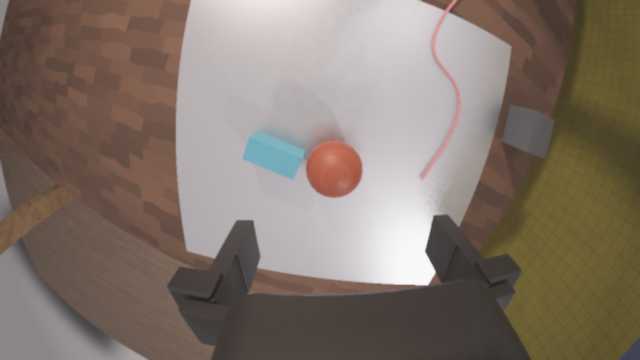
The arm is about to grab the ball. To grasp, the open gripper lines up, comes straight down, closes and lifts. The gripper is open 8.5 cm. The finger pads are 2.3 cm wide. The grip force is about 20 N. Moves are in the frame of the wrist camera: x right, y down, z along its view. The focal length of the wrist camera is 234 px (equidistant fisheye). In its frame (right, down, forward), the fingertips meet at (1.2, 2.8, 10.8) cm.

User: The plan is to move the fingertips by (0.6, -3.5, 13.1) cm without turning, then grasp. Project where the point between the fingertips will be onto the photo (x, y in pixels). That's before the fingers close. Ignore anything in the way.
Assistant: (338, 172)

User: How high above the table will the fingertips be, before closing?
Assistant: 3.5 cm

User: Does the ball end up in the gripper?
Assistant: Yes

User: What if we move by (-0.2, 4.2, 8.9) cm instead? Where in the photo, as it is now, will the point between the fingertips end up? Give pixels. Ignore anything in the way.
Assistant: (331, 259)

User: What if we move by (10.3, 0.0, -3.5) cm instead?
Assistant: (552, 236)

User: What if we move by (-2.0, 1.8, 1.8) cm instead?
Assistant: (305, 261)

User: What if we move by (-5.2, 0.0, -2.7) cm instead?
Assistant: (215, 253)

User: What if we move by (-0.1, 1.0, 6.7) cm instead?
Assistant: (334, 229)

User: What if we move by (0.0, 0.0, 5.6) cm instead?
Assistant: (337, 219)

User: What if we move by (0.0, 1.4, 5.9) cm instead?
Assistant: (336, 237)

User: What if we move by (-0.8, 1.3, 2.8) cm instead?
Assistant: (326, 248)
